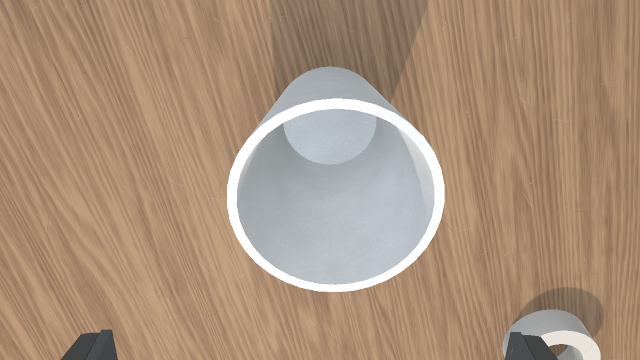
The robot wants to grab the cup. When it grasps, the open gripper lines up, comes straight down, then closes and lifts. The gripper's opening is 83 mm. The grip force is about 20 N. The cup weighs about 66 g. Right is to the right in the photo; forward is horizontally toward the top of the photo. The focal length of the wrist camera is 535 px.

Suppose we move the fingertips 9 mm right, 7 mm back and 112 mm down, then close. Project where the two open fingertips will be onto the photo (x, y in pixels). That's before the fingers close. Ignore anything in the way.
(233, 164) and (436, 166)

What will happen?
It's held firmly, and lifts cleanly.

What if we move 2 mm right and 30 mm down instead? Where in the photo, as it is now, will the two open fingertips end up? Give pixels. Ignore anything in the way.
(160, 268) and (475, 270)

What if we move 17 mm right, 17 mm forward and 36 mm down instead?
(219, 199) and (537, 201)

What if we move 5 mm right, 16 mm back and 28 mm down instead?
(179, 322) and (483, 324)

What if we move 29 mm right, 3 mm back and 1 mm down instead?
(256, 352) and (635, 354)
